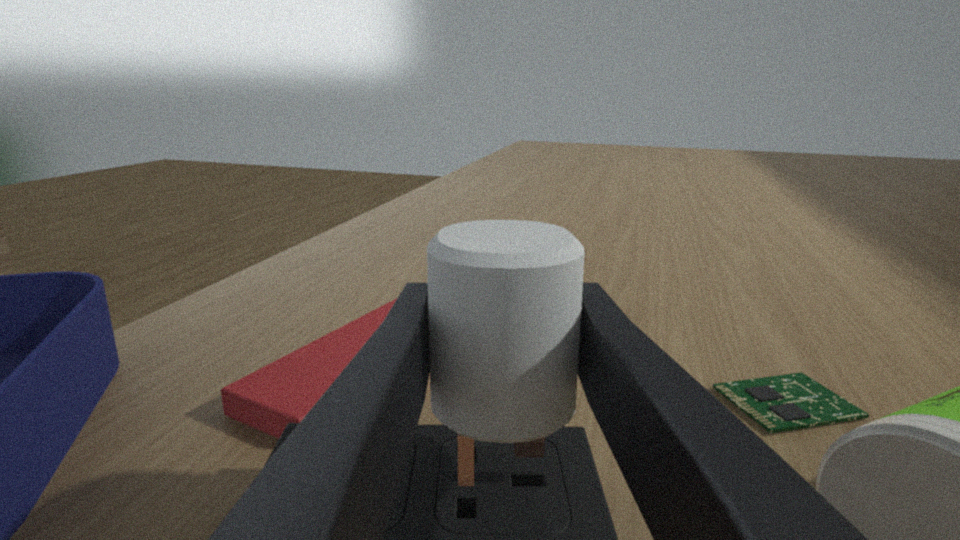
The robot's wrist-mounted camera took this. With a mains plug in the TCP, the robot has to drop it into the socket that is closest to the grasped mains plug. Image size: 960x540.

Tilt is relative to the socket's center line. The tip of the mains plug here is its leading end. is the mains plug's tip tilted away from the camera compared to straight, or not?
no
